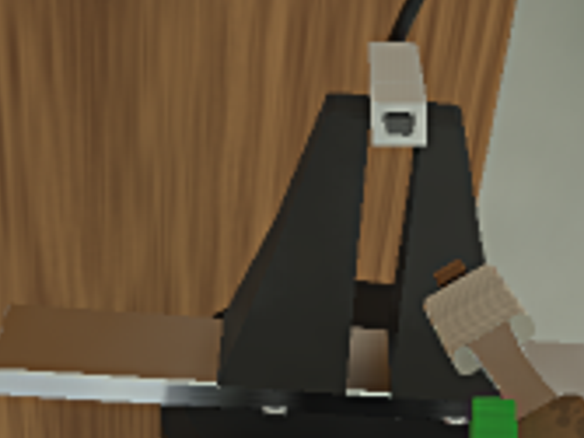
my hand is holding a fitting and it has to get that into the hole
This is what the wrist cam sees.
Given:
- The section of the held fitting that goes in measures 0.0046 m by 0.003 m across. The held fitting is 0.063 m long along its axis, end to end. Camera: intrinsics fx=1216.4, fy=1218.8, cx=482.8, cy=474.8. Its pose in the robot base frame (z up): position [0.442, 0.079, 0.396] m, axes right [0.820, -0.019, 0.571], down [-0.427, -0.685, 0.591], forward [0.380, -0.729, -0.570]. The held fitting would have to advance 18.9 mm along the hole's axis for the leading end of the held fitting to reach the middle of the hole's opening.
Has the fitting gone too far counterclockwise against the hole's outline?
Yes
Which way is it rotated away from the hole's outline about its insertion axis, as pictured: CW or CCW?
CCW
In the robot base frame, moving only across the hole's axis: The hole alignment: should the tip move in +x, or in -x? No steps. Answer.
-x
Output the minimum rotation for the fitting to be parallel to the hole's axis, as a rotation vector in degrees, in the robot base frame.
[4, -8, 4]
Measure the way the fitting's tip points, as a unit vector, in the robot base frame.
[0.33, -0.27, -0.91]
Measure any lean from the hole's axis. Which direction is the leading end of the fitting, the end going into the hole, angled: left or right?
left
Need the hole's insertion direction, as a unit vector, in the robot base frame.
[0.48, -0.18, -0.86]
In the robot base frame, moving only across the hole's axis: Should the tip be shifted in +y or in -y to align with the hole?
+y
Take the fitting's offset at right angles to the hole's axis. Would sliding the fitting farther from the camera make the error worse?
Yes
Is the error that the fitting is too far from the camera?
Yes
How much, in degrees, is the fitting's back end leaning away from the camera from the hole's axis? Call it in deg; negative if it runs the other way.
-5
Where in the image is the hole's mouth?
(399, 124)
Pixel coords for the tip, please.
(450, 273)
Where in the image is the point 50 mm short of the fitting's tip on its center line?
(546, 429)
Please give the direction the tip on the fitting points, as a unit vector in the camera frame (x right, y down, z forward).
[-0.24, -0.49, 0.84]
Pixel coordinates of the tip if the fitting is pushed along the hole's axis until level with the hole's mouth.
(441, 219)
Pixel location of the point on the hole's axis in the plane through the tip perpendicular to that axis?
(405, 172)
